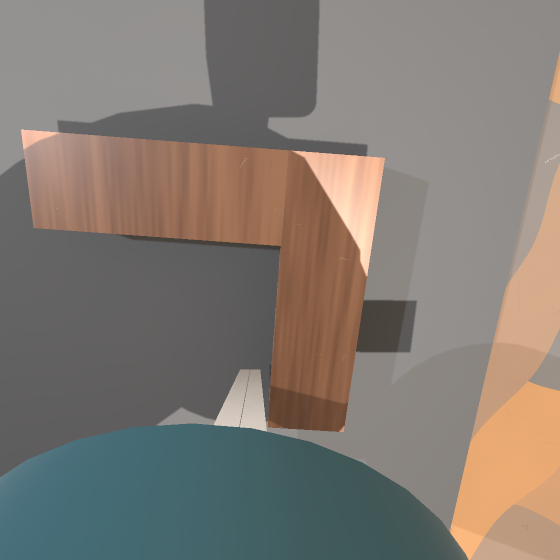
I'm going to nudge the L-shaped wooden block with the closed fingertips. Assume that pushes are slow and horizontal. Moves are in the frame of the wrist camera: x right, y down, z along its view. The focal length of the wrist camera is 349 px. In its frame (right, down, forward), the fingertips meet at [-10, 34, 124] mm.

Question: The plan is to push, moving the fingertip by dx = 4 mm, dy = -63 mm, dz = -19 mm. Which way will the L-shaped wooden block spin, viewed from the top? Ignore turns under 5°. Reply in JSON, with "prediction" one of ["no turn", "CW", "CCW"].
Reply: {"prediction": "no turn"}

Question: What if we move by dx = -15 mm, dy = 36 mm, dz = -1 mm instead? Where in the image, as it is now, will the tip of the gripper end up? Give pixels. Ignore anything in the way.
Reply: [206, 478]

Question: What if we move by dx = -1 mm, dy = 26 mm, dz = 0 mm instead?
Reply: [248, 448]

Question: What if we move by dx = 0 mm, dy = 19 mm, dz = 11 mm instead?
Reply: [253, 416]
